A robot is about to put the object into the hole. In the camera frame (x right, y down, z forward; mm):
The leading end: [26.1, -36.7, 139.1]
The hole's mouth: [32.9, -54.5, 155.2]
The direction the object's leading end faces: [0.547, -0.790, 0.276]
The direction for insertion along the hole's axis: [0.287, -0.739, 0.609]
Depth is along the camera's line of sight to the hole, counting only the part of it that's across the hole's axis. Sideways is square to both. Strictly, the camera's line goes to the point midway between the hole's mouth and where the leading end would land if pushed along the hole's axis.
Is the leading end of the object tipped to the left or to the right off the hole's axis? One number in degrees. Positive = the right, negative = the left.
16

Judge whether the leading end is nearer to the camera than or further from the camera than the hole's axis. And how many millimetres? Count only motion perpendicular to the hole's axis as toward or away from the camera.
Nearer, 1 mm

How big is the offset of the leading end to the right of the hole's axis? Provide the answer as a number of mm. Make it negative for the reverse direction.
0

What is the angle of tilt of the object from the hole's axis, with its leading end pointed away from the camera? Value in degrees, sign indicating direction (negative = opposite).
-19
